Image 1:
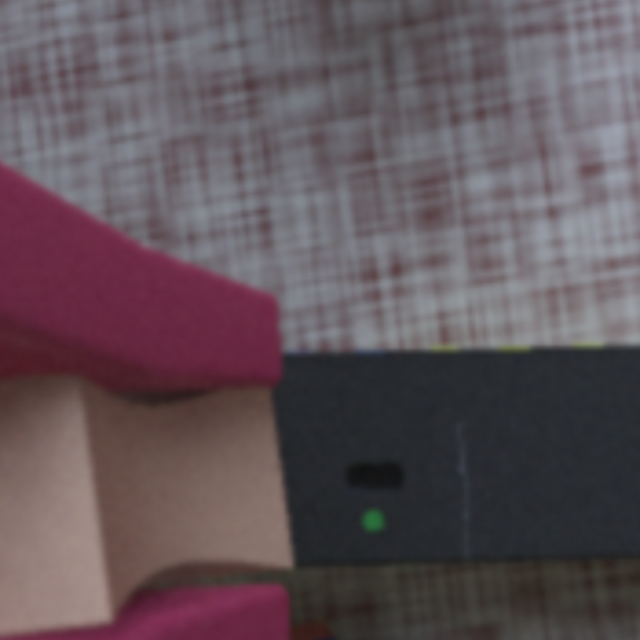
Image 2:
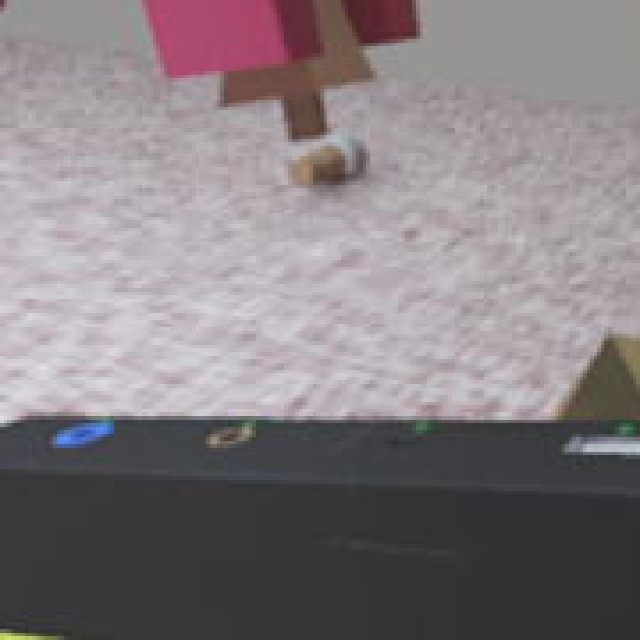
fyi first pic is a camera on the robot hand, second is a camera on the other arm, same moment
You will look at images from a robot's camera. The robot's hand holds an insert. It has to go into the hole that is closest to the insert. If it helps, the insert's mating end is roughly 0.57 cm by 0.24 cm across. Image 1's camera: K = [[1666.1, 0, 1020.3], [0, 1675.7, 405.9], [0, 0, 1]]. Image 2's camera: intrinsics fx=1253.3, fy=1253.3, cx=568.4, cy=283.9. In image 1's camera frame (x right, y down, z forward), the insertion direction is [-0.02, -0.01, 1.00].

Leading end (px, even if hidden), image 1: (215, 476)
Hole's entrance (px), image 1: (373, 477)
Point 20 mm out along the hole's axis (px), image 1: (294, 488)
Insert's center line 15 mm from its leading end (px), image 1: (119, 489)
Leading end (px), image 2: (309, 138)
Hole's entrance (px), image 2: (404, 440)
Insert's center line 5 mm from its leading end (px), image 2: (301, 101)
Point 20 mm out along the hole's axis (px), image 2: (376, 305)
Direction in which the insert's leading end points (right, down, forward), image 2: [0.17, 0.97, 0.20]
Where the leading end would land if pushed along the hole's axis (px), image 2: (374, 445)
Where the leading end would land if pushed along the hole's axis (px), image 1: (407, 456)
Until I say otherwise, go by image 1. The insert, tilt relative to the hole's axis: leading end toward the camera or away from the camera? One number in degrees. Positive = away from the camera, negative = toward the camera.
1
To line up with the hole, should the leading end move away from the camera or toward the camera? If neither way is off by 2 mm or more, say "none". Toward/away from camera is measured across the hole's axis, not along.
Away
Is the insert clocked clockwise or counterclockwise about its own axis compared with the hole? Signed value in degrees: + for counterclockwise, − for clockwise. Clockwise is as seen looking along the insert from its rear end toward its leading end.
5
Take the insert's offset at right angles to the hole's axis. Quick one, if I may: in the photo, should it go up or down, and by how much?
Down, 1.8 mm
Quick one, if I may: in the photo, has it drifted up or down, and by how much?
Up, 1.8 mm
